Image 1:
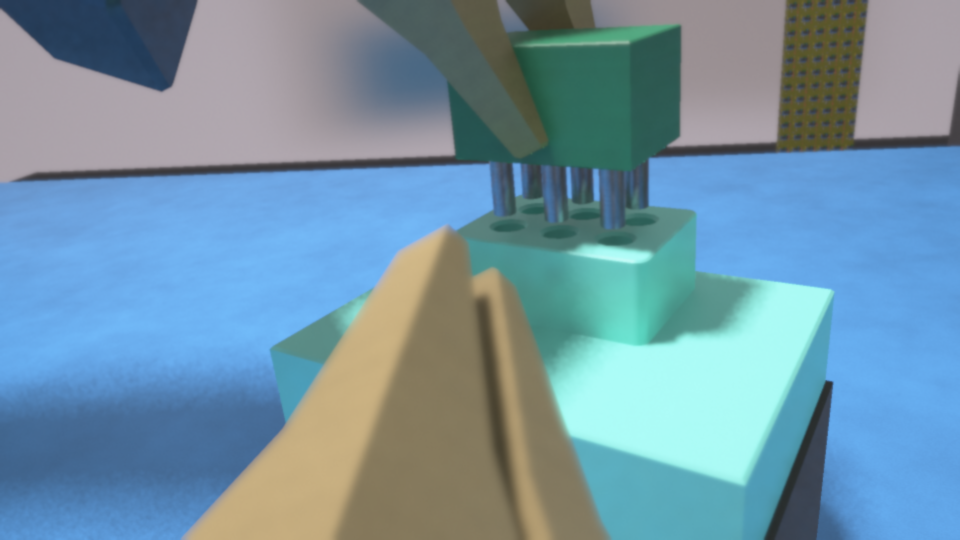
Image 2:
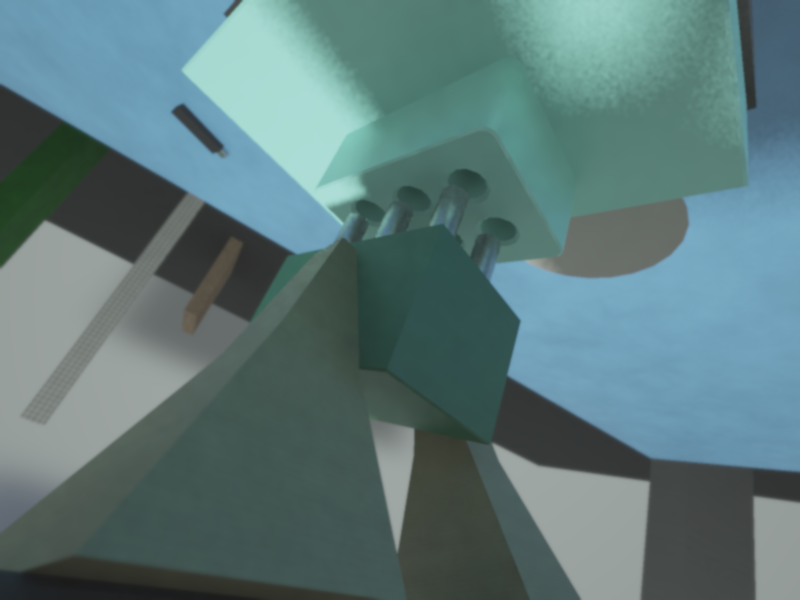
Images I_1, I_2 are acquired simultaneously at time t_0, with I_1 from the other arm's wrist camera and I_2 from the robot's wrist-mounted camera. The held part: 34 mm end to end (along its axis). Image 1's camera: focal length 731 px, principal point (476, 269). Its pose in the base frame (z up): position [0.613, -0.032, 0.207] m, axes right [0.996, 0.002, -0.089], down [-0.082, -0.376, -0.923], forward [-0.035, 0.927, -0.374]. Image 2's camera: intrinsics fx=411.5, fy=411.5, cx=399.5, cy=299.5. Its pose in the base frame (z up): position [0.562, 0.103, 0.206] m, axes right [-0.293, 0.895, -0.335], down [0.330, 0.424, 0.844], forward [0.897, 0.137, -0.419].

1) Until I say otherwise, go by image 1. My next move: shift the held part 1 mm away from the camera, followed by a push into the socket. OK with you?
Yes. It's already straight, so go ahead.
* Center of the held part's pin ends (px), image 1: (570, 209)
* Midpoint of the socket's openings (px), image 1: (572, 222)
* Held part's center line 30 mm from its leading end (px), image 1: (563, 58)
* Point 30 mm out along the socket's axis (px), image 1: (566, 75)
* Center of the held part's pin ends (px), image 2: (419, 230)
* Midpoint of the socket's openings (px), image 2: (429, 222)
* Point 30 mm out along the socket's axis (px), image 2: (375, 359)
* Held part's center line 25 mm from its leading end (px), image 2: (371, 345)
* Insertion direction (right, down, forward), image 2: [0.34, -0.84, 0.42]
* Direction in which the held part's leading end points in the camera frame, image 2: [0.34, -0.84, 0.42]
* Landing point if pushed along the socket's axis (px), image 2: (424, 218)
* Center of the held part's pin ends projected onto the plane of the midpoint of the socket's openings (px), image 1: (570, 224)
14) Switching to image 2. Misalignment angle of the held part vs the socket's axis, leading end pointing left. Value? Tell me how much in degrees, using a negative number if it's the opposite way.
-0.3
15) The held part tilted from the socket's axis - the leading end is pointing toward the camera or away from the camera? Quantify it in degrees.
Away, 0.3 degrees
